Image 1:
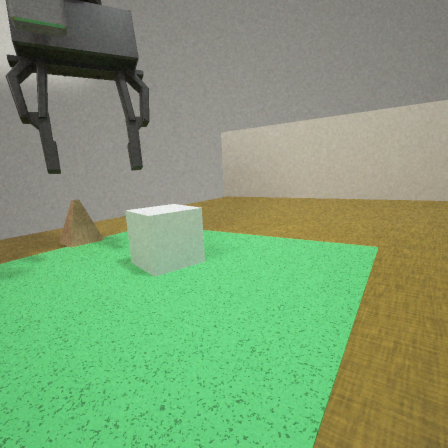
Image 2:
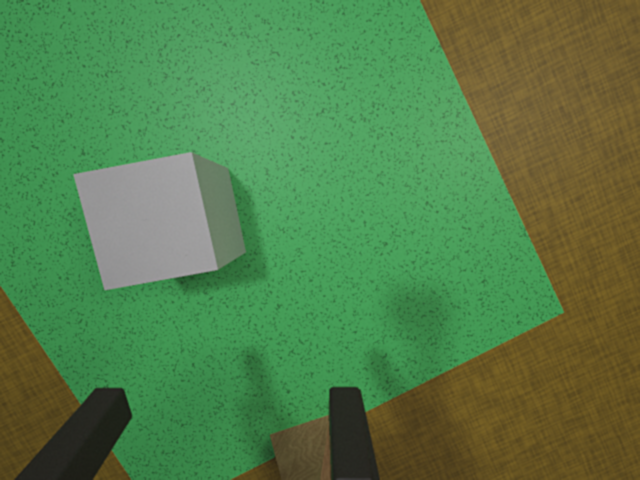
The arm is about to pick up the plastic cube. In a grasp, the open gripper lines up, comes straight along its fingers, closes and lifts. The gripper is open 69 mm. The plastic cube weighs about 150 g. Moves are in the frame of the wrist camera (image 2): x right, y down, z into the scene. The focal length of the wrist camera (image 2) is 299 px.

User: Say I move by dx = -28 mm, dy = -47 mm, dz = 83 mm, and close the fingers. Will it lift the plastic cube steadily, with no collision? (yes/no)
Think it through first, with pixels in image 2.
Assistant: Open fingertips: (169, 254) and (280, 254)
Their height above the table: 7 mm
Way in: a finger hits the plastic cube at (104, 290).
Answer: no
